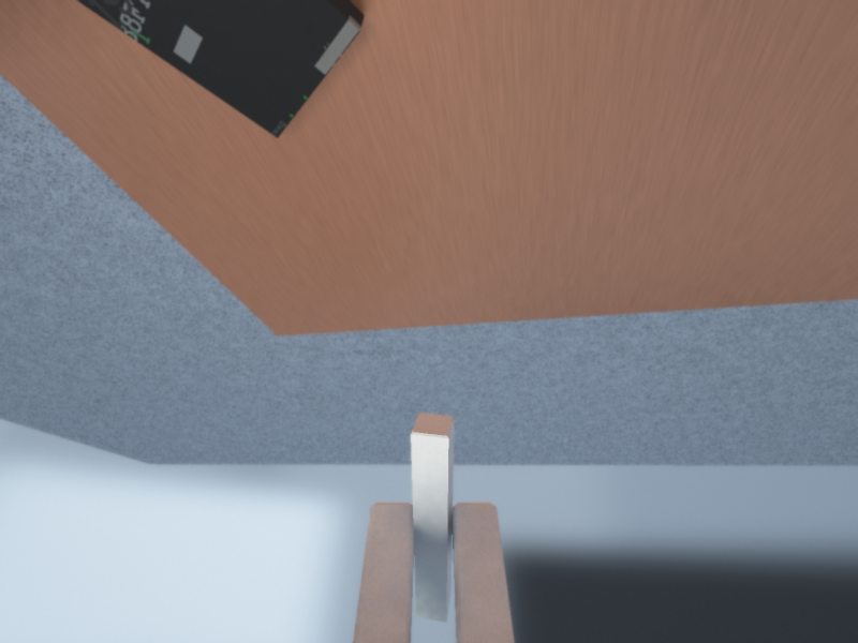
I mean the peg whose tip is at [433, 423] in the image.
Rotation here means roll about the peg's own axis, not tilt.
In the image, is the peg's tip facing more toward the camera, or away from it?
Toward
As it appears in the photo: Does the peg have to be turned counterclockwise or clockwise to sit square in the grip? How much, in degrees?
11 degrees counterclockwise
